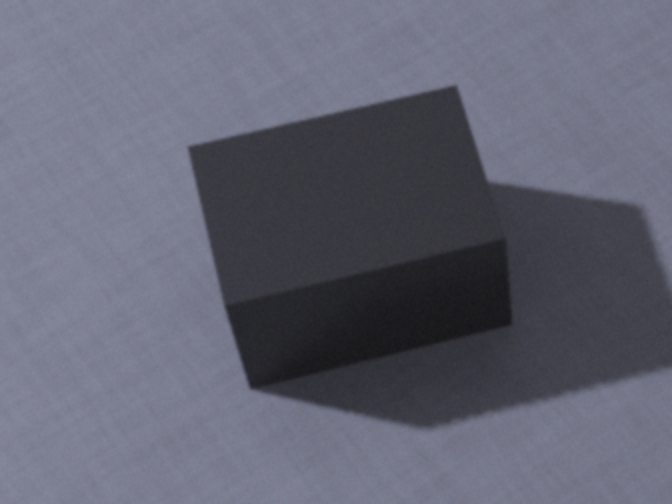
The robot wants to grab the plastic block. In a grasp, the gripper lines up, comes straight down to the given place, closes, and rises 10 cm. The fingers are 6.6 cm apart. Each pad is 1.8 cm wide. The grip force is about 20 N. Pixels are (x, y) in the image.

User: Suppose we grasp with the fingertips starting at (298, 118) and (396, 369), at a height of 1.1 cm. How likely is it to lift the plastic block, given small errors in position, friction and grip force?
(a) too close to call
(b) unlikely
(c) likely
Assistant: c
